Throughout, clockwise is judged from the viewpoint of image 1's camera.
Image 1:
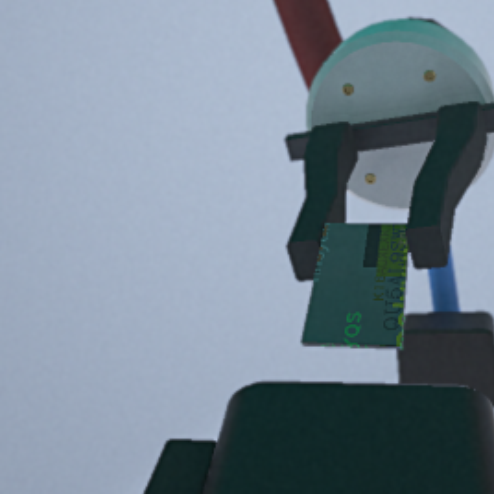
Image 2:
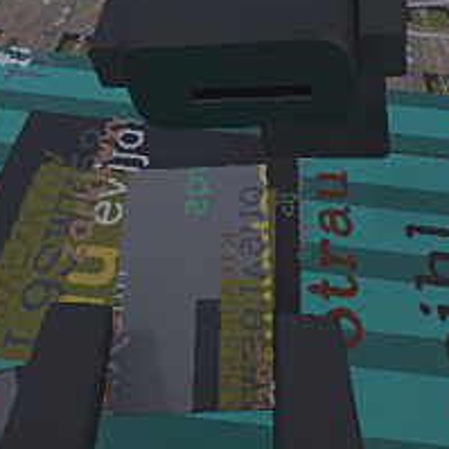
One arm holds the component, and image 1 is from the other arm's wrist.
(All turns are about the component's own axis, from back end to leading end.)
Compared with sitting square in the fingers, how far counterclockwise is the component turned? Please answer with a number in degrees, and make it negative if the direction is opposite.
-7
